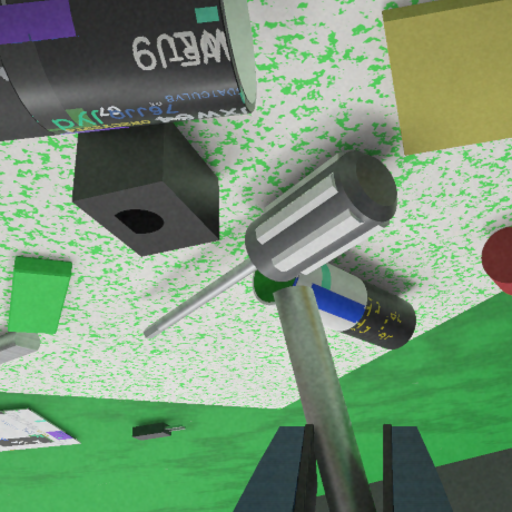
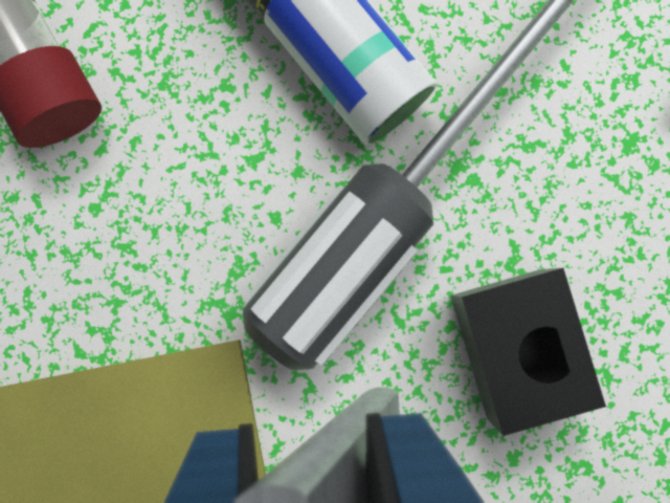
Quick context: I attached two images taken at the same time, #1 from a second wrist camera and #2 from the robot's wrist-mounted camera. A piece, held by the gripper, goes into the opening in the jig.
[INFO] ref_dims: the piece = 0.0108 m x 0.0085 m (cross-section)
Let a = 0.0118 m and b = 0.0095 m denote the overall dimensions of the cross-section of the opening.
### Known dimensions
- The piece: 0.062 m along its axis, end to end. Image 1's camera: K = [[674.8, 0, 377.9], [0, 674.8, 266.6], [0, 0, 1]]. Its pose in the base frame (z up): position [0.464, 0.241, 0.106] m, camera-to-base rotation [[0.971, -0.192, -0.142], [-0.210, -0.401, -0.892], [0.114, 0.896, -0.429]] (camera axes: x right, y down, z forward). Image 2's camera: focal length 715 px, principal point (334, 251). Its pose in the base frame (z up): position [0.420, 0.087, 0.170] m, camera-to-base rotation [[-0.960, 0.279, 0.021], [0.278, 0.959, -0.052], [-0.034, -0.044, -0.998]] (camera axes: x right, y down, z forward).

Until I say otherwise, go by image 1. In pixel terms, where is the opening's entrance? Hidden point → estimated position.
(138, 221)

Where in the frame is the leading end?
(289, 297)

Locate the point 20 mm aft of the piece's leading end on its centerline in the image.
(312, 382)

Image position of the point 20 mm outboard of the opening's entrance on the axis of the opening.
(135, 297)

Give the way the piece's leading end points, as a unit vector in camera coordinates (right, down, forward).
[-0.29, -0.87, 0.40]

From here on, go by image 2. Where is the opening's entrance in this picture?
(547, 354)

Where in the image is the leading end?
(382, 418)

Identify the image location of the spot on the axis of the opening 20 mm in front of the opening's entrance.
(576, 366)

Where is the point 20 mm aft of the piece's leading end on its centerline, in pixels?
(361, 443)

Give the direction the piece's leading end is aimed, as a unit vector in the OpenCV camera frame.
[0.22, 0.05, 0.98]

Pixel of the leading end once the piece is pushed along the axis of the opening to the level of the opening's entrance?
(378, 394)

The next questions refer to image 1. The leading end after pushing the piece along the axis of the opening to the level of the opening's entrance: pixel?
(282, 194)

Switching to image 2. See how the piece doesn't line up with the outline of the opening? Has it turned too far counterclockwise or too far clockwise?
clockwise

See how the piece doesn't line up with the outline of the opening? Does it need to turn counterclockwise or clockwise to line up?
counterclockwise

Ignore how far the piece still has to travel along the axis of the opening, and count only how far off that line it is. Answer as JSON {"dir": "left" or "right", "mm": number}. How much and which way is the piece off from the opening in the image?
{"dir": "left", "mm": 35}

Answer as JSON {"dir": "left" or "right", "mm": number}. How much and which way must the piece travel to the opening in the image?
{"dir": "right", "mm": 35}

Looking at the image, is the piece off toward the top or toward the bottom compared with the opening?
It's off toward the bottom of the image.

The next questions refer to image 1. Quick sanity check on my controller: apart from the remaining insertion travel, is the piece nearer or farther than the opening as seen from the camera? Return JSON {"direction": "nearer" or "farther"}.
{"direction": "nearer"}

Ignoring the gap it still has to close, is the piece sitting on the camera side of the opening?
Yes
